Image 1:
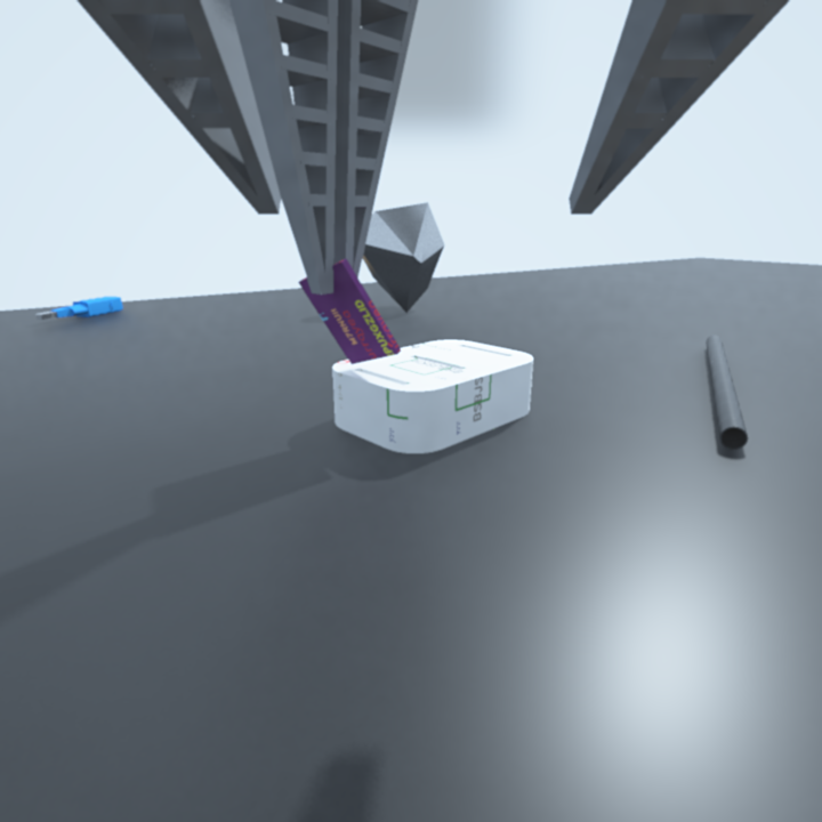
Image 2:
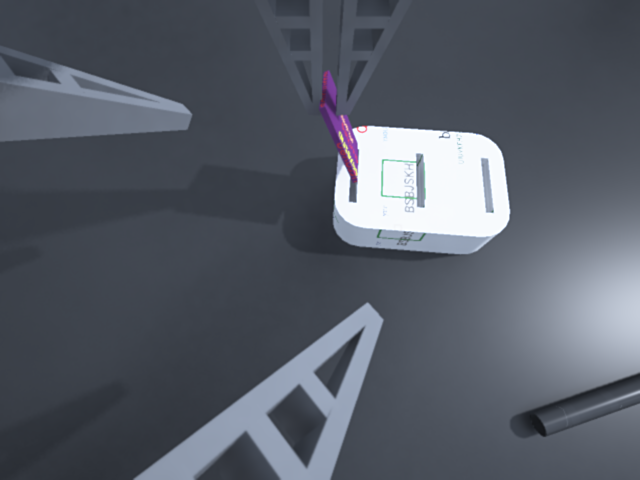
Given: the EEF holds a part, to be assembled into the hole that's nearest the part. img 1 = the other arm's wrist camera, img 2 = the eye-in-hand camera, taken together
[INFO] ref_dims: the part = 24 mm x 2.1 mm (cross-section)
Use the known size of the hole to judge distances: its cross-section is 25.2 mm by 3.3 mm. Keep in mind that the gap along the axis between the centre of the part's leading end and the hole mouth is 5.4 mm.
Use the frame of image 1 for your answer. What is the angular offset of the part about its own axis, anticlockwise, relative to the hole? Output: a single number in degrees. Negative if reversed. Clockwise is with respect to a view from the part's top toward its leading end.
+5

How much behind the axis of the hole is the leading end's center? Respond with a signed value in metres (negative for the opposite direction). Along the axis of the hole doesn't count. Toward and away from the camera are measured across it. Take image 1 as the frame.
+0.0017

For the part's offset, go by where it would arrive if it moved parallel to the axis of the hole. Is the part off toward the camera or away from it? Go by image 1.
away

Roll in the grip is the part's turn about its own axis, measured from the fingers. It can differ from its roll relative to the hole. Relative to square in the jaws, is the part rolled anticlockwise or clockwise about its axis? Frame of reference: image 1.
clockwise

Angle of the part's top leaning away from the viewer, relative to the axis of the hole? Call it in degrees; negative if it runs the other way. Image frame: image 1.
-4

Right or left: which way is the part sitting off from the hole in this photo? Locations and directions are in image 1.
left

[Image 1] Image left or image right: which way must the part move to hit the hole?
Image right

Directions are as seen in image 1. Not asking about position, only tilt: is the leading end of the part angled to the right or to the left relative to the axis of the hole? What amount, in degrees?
right, 30°

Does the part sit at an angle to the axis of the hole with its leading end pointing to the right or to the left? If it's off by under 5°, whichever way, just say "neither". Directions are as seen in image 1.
right
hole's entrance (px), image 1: (380,376)
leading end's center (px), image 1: (375,358)
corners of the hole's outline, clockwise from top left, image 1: (352,369), (359,367), (411,383), (403,385)
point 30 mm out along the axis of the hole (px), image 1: (378,281)
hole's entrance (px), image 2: (354,174)
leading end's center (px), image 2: (355,162)
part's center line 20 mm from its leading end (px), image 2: (337,118)
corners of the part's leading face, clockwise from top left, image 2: (353,144), (358,143), (358,182), (352,183)
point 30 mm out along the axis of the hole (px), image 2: (362,124)
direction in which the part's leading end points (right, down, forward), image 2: [0.39, 0.61, 0.69]
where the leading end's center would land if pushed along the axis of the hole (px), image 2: (354,170)
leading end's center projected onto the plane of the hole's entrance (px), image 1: (376,374)

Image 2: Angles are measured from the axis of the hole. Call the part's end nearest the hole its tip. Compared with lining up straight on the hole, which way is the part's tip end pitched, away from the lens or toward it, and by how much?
Toward the lens, 15°

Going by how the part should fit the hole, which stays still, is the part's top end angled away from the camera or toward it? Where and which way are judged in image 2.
The top end is angled 15 degrees away from the camera.
